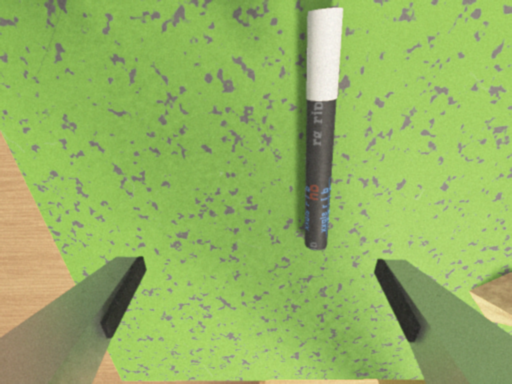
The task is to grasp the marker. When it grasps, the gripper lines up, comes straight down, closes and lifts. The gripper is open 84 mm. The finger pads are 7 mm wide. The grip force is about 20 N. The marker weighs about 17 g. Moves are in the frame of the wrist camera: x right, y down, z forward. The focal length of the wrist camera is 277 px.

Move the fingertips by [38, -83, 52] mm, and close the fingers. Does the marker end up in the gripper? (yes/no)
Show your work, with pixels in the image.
Open fingertips: [251, 90] and [403, 90]
Their height above the table: 3 mm
Way in: clear.
The fingers overlap it by 13 mm from their tips.
Width at the pads: 15 mm
Once gripped, the pads press on it head-on.
Weight: about 17 g
Center of mass: [319, 149], 31 mm horizontally from the middle of where it's gripped
The pads can hold that.
Answer: yes
